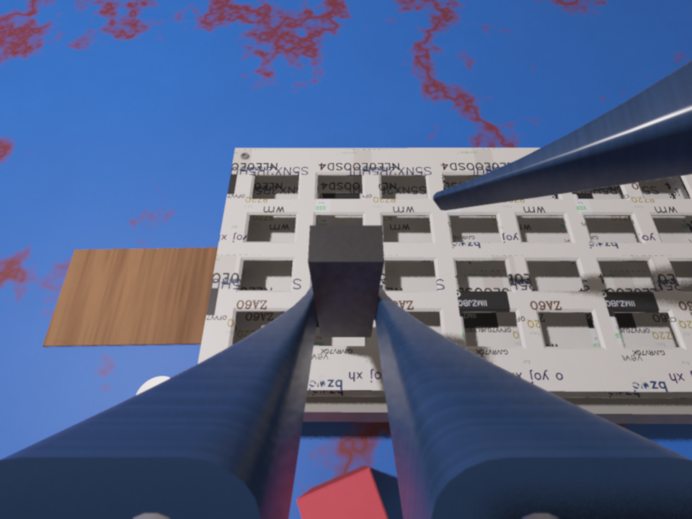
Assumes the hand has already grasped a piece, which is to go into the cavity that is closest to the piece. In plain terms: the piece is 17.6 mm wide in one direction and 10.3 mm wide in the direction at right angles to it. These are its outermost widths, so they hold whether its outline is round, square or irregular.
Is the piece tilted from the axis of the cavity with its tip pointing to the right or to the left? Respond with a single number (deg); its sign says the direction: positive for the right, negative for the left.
-1
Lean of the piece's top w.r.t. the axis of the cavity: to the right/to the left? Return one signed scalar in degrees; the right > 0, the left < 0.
1
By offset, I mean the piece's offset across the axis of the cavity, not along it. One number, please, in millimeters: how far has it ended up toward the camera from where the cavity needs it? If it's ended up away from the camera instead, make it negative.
+3.1 mm
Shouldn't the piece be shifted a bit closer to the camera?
No
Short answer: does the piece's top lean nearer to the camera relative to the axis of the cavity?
no
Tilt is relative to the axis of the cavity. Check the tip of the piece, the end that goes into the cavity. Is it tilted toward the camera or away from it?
Toward the camera
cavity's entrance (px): (337, 327)
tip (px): (345, 323)
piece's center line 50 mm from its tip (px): (345, 253)
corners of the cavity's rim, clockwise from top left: (311, 310), (364, 310), (364, 345), (309, 345)
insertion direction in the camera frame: [0.01, 0.45, 0.89]
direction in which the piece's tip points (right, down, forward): [0.00, 0.49, 0.87]
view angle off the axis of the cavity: 17°
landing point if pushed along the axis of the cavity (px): (346, 334)
